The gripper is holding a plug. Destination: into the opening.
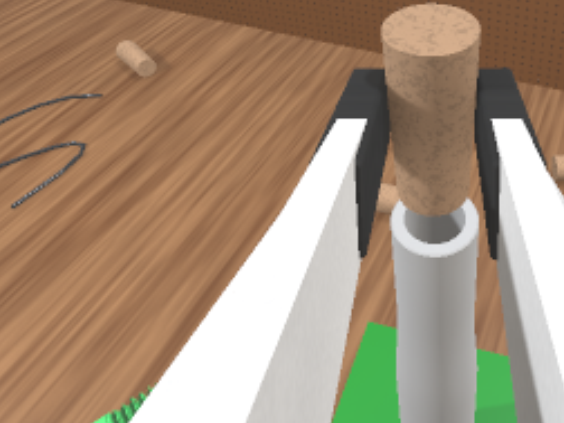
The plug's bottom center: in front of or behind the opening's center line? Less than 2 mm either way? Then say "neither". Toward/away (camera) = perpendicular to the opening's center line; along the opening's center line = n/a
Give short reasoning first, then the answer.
Bottom at [433, 187], opening at [434, 218]
Gap along the axis ≈ 28.3 mm
Pushed straight in, it lands at [434, 275]
Its miss has a component of 57.2 px toward the viewer
Scale that way ≈ 3.58 px/mm
Offset = 57.2 / 3.58 = 16.0 mm
=> In front
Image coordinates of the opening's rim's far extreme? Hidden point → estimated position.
[434, 194]
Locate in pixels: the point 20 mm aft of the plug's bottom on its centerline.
[431, 108]
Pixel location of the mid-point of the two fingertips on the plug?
[432, 103]
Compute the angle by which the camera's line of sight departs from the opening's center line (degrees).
40
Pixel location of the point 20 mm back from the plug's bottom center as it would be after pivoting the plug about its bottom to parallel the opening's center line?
[431, 108]
